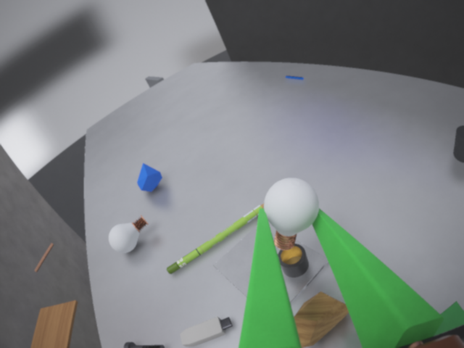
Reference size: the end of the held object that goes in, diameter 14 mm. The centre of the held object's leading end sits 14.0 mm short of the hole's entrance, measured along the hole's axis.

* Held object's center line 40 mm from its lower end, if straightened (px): [267, 201]
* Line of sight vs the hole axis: 35°
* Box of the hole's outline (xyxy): [280, 246, 301, 264]
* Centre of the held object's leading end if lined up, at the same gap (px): [286, 243]
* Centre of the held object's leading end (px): [284, 242]
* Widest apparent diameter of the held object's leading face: 20 px
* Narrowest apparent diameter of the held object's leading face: 15 px
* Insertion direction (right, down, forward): [0.37, 0.74, 0.56]
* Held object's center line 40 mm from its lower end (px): [293, 195]
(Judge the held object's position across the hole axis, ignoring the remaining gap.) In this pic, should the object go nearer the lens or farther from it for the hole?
Nearer
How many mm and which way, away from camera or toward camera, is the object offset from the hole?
1.5 mm away from the camera.
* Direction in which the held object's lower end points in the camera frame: [0.00, 0.83, 0.56]
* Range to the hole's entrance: 18.5 cm
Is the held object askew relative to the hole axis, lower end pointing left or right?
Left
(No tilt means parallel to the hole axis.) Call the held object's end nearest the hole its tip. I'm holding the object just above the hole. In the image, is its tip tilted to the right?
No
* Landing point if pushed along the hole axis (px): [288, 254]
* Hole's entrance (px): [291, 254]
